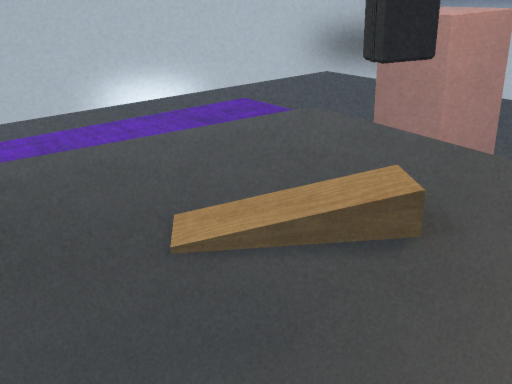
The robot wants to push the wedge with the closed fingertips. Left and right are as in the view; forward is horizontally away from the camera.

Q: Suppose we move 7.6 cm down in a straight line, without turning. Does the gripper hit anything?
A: Yes.
